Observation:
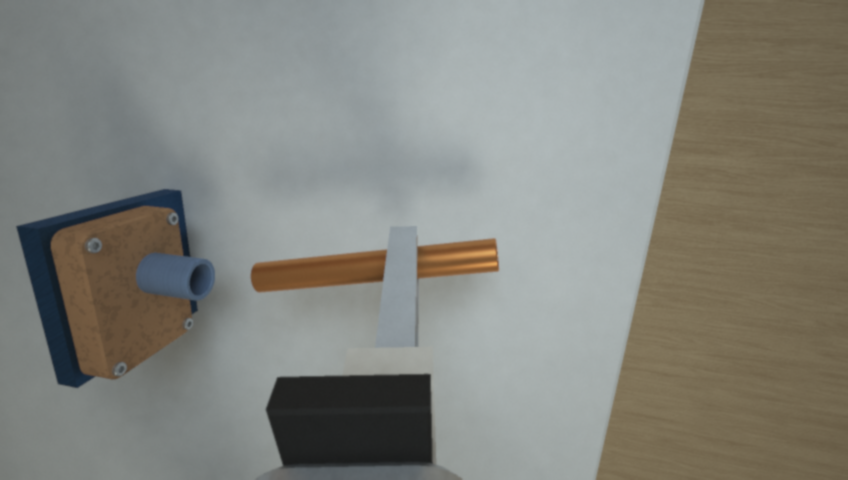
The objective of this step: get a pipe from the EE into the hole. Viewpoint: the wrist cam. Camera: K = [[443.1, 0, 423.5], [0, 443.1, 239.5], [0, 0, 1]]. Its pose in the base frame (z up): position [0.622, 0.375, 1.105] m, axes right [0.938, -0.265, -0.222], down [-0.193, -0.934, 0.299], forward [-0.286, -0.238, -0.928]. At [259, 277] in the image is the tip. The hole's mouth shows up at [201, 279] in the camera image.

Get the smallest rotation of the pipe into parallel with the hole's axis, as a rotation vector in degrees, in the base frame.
[-1, -4, -11]
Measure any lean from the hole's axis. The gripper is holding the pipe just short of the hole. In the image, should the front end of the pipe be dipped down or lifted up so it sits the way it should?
up
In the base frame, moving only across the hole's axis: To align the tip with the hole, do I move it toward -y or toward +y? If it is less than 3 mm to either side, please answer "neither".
-y
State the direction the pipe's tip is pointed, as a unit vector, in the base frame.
[-0.99, 0.12, 0.07]
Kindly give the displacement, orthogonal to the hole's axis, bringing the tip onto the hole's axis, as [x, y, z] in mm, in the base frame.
[-1.6, -4.9, 0.1]
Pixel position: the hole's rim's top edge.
[204, 264]
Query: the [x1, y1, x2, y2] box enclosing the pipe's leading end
[250, 262, 267, 292]
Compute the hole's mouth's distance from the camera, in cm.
23.8 cm
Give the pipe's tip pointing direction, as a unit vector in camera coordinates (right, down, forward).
[-0.98, 0.10, 0.19]
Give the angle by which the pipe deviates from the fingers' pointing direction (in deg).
83
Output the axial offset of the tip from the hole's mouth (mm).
31.1
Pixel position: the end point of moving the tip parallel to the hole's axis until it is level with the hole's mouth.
[200, 269]
